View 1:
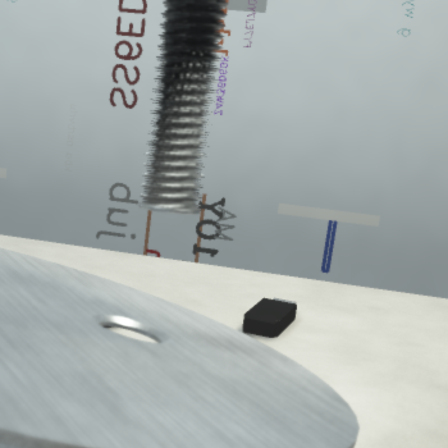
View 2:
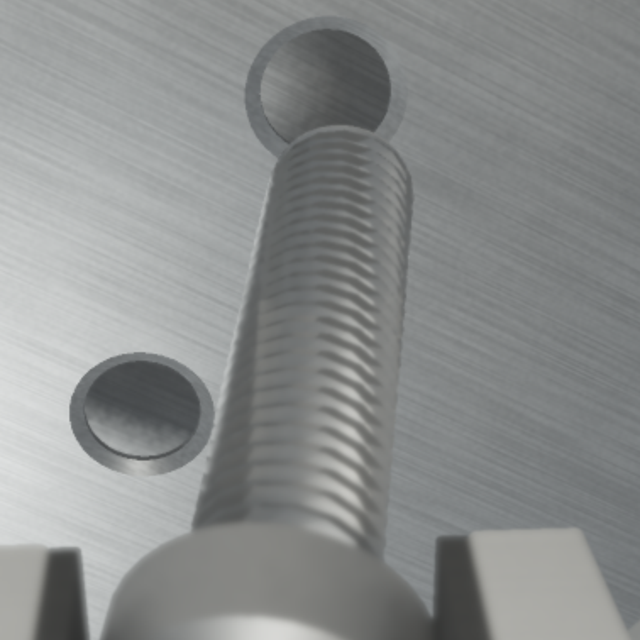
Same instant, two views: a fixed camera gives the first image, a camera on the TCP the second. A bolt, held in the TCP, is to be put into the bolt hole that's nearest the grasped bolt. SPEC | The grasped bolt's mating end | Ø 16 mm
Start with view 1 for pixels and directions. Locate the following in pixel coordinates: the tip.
[168, 210]

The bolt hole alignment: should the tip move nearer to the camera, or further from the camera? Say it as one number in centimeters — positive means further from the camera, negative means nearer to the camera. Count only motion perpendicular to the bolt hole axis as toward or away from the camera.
-0.1

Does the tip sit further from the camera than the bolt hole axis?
Yes

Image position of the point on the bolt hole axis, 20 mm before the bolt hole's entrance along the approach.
[153, 253]

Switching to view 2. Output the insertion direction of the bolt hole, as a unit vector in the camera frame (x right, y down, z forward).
[-0.01, -0.52, 0.86]

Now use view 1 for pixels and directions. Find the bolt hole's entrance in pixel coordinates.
[131, 328]

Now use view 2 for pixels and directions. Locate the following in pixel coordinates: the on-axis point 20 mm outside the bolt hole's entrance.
[335, 157]

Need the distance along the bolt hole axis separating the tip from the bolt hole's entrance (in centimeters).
3.1 cm

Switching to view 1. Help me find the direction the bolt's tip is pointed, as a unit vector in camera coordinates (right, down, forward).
[-0.11, 0.98, 0.18]

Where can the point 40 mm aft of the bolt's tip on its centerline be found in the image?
[190, 45]

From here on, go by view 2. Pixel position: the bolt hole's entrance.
[326, 96]

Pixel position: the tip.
[341, 187]

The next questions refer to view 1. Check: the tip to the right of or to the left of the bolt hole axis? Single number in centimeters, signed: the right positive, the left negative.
0.1

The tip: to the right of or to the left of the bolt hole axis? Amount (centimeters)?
Right, 0.1 cm

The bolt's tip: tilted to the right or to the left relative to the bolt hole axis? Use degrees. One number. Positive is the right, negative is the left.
9

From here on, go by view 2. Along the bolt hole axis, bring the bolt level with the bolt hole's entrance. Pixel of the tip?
[325, 88]

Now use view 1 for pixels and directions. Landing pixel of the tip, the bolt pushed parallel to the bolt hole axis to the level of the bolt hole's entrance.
[133, 328]

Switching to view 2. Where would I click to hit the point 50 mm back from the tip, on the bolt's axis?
[298, 472]
